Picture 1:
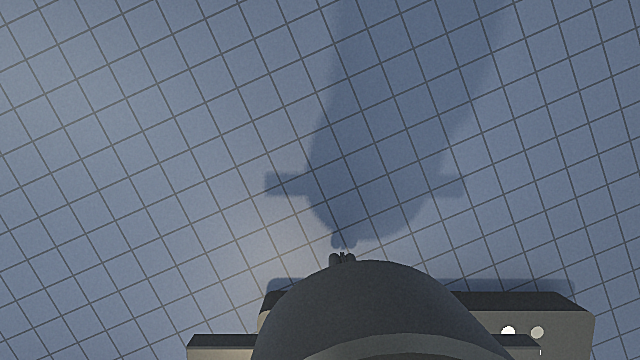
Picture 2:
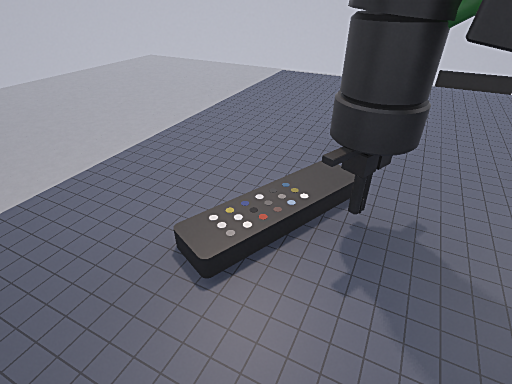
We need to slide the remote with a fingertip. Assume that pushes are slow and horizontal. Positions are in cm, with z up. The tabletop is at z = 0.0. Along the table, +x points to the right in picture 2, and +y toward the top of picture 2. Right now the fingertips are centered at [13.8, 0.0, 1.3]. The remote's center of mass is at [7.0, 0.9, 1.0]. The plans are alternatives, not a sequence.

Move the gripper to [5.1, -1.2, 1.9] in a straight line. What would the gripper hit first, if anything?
The remote

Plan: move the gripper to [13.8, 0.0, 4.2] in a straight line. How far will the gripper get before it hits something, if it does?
All the way

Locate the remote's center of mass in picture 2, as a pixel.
[278, 207]

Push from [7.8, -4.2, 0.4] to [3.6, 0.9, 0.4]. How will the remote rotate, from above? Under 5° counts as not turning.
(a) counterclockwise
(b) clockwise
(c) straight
b

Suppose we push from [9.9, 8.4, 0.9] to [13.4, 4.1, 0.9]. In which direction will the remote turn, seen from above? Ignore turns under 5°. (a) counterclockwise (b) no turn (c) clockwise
c

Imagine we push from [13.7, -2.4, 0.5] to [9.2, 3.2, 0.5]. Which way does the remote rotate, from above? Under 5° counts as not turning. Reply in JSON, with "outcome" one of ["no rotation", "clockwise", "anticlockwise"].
{"outcome": "anticlockwise"}

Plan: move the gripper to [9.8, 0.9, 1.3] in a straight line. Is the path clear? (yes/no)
no

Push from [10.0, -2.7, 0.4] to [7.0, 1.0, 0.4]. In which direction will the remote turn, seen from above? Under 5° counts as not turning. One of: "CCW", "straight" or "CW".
straight

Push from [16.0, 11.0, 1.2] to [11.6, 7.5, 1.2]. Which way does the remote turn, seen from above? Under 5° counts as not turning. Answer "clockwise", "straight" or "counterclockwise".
straight

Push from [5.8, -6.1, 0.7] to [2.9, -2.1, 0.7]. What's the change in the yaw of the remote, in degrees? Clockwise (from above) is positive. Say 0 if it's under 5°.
16

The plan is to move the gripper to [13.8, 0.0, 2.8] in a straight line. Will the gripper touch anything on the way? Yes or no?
No

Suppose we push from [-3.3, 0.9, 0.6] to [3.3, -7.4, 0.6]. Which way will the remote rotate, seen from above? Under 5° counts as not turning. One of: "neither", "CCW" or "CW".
CCW

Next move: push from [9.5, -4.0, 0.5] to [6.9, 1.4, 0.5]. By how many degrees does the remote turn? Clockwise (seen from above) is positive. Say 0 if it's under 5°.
0

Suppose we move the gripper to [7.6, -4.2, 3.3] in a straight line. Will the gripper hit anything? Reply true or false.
false

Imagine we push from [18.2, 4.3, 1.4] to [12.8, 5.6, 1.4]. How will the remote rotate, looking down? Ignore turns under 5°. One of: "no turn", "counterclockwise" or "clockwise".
counterclockwise

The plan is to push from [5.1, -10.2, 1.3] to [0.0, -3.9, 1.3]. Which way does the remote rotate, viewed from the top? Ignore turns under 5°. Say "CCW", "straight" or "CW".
CW
